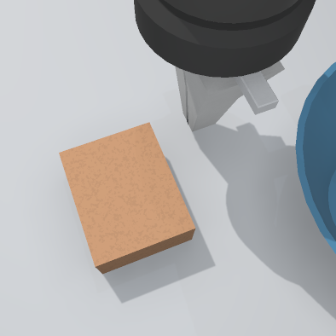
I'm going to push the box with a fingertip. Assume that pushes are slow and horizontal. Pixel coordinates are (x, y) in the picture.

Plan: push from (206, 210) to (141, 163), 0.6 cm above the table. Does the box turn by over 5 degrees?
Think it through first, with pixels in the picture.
In the picture, it goes mostly left.
The center of mass is at (126, 196). Projected to the push's height, it's at (127, 200).
The push's line passes above the center of mass.
Pushing left, above the center of mass, turns it counterclockwise.
Answer: Yes.
